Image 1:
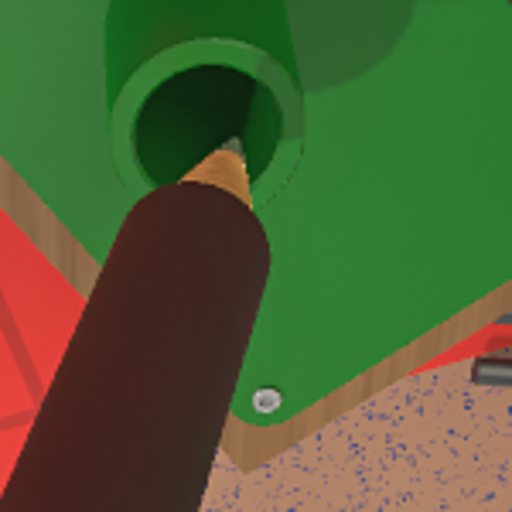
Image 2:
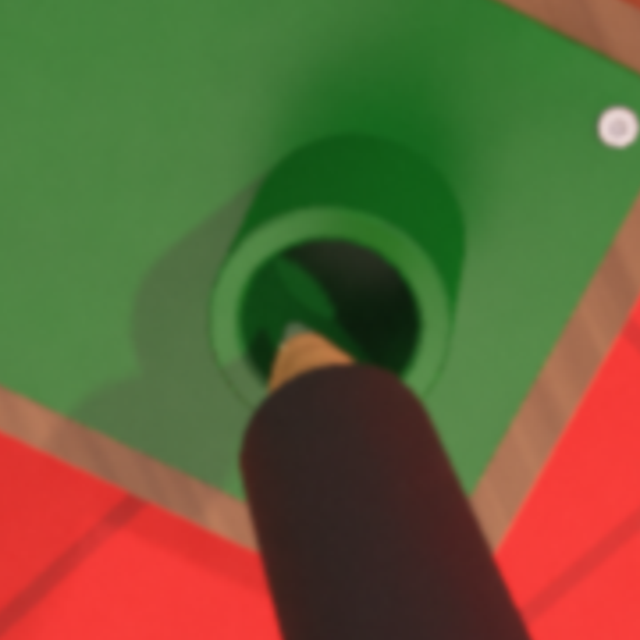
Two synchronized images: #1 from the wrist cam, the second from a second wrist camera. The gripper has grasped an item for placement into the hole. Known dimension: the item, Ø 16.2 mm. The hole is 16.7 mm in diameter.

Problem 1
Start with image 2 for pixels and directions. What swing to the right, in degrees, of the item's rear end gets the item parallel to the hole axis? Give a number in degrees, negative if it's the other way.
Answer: -13
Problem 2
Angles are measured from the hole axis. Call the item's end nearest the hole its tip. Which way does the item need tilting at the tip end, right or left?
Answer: Right
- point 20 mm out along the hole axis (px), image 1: (218, 229)
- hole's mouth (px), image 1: (207, 137)
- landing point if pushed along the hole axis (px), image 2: (295, 330)
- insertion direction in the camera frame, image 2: [-0.01, -0.27, 0.96]
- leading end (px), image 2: (295, 331)
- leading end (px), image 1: (233, 145)
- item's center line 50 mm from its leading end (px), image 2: (376, 564)
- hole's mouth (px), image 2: (329, 325)
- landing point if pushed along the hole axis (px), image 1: (233, 144)
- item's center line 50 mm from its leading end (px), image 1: (158, 350)
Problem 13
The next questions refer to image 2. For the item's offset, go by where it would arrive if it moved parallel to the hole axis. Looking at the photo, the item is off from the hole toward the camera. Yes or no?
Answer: No
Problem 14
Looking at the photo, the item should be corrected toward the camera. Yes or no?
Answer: Yes
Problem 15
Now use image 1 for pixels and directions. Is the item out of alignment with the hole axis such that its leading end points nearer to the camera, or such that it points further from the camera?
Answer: further
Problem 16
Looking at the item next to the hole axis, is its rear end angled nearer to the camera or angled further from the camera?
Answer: nearer
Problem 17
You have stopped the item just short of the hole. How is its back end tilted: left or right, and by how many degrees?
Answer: Left, 11°
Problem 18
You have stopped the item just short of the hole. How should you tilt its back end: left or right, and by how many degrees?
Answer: Right, 11°
